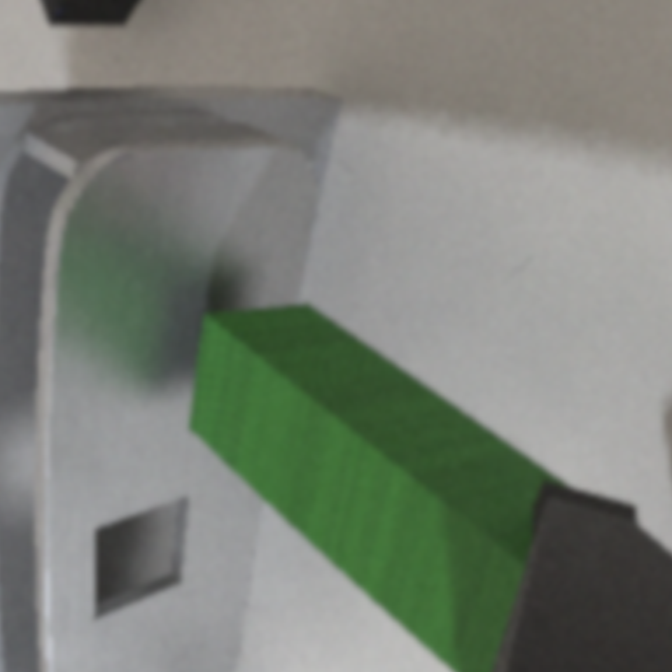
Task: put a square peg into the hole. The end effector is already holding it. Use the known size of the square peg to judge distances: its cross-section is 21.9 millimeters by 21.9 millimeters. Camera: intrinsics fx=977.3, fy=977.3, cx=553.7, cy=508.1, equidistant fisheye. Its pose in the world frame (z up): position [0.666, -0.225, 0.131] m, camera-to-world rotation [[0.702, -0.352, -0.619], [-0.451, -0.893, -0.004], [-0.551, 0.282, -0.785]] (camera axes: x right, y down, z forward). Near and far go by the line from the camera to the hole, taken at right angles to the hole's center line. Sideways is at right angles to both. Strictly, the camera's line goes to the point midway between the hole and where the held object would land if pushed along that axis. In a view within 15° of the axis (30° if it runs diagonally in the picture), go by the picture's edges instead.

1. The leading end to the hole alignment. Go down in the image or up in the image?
Down

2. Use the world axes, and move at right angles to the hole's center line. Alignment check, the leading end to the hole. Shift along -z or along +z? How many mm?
+z, 15 mm

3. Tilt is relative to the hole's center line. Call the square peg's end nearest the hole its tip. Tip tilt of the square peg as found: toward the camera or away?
As found, the tip is tilted 4° away from the camera.

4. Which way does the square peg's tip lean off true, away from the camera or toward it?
Away

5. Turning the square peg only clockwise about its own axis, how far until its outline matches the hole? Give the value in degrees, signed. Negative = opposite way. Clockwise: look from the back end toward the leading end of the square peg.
-1

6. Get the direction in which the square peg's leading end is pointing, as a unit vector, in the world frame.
[-0.60, 0.79, -0.10]

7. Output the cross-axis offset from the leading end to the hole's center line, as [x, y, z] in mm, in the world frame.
[-33.6, -25.4, 14.8]

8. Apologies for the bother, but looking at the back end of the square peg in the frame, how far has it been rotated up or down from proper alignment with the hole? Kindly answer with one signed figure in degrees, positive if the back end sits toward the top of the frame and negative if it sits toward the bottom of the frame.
-4°

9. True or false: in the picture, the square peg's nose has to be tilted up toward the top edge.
False

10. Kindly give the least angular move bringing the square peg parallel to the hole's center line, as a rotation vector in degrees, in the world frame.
[5, 4, 0]

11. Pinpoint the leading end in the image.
[248, 364]

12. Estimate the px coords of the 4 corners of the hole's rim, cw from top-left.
[95, 528], [189, 494], [181, 583], [93, 620]

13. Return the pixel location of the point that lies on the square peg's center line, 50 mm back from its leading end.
[431, 512]

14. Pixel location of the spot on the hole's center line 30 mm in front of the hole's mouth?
[236, 646]

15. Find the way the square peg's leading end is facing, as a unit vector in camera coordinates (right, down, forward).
[-0.72, -0.52, 0.45]

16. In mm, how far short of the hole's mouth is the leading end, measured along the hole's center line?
7 mm

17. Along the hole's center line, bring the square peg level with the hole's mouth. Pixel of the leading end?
[223, 347]

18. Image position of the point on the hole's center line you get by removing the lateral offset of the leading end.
[162, 577]

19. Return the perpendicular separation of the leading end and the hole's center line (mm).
45 mm
